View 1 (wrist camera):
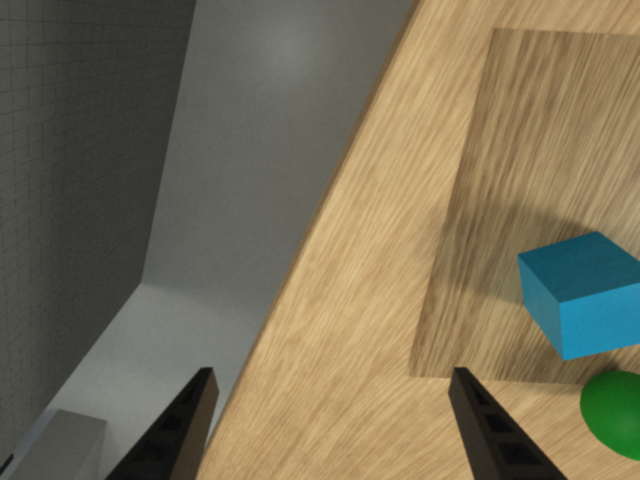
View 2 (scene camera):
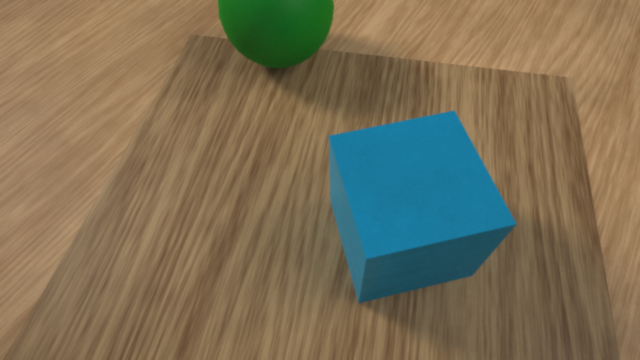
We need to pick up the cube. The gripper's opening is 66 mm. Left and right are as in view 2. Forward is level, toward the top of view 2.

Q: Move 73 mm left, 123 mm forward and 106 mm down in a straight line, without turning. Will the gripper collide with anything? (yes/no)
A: no
